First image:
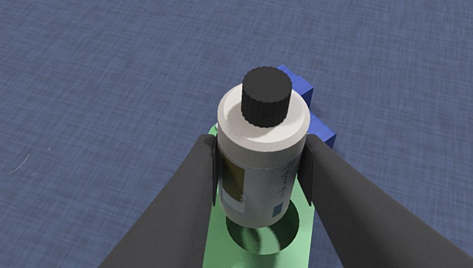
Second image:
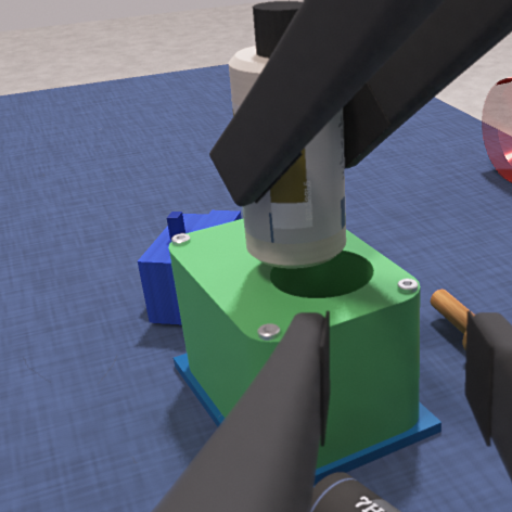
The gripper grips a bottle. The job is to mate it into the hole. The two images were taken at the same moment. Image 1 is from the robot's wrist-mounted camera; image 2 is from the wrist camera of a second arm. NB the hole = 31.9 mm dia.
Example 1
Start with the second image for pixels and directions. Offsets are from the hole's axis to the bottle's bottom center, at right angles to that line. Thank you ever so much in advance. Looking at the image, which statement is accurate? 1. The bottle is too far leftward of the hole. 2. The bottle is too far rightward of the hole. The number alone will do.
1
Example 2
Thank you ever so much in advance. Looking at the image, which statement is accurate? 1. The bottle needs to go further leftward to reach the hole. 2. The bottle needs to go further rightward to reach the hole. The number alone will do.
2
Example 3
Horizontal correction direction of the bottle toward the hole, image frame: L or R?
R
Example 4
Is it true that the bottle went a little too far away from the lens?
Yes
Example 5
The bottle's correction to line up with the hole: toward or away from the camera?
Toward
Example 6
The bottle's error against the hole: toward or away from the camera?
Away
